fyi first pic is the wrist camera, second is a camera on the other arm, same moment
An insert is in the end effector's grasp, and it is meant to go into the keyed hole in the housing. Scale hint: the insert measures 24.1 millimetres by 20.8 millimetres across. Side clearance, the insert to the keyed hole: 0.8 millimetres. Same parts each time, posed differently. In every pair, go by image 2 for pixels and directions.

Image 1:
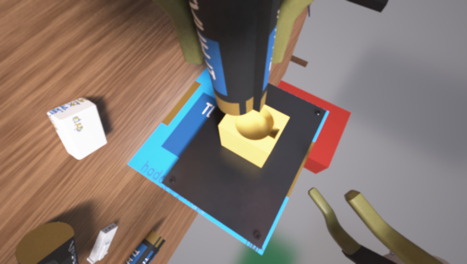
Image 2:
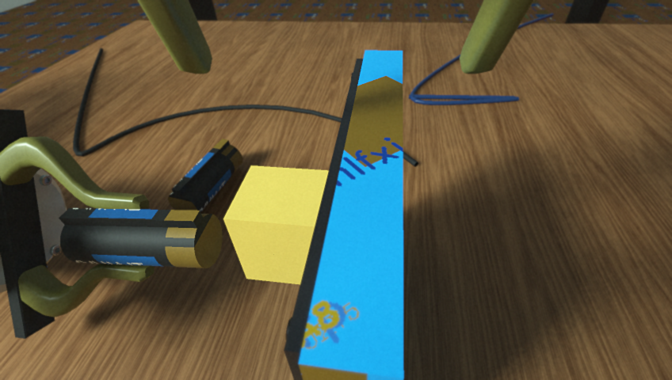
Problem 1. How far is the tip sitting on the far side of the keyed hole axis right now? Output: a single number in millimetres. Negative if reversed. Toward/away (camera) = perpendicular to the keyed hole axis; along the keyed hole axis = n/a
7.8

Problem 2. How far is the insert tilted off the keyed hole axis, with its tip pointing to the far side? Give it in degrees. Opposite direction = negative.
-2
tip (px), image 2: x=209, y=240

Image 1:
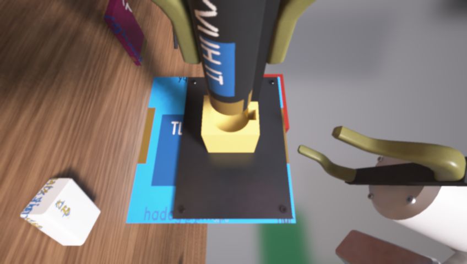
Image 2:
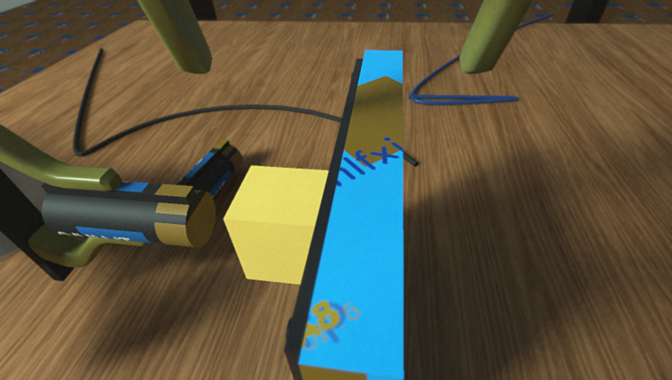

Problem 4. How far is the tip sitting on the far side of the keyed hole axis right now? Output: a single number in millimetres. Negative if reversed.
0.0

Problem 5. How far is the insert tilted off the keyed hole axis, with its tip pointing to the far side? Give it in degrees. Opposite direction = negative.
0
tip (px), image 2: x=201, y=218
